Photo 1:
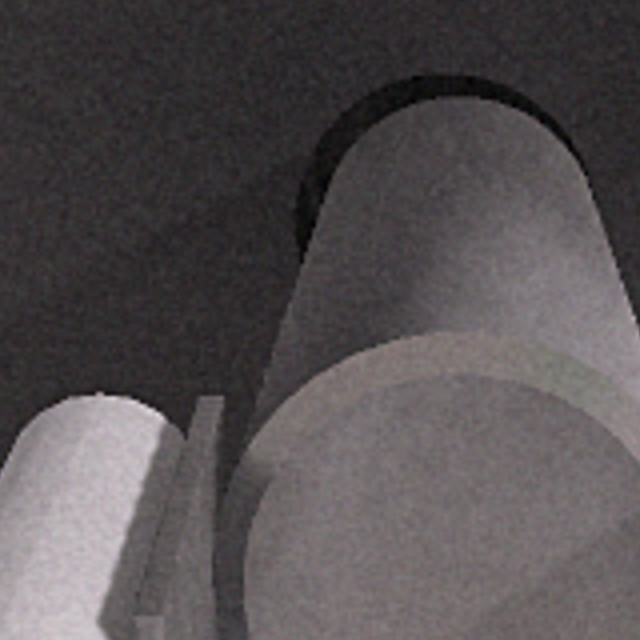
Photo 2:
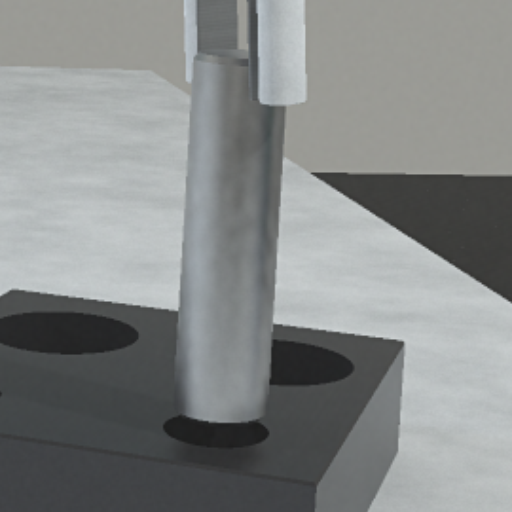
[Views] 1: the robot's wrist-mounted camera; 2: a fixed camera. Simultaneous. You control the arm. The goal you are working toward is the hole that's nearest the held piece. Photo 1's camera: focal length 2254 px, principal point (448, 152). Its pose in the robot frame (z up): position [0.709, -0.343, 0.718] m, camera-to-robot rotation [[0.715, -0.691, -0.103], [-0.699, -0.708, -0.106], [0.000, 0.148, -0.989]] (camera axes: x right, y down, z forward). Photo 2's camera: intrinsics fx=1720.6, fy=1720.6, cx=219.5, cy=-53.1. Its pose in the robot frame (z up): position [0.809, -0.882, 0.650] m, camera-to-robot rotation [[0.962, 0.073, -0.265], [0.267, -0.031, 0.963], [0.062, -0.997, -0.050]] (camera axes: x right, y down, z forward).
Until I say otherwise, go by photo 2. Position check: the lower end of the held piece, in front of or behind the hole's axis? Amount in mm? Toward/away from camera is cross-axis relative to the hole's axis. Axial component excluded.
in front, 1.1 mm

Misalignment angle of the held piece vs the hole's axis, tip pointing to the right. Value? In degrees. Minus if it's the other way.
0
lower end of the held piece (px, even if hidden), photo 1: (458, 230)
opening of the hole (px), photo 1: (445, 223)
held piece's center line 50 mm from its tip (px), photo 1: (459, 339)
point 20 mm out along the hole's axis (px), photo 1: (445, 258)
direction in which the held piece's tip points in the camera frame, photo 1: [0.00, -0.15, 0.99]
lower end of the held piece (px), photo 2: (219, 413)
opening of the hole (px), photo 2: (216, 429)
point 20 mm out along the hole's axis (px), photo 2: (220, 366)
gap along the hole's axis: 5.5 mm
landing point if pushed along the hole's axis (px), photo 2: (218, 431)
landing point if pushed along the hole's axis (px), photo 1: (458, 221)
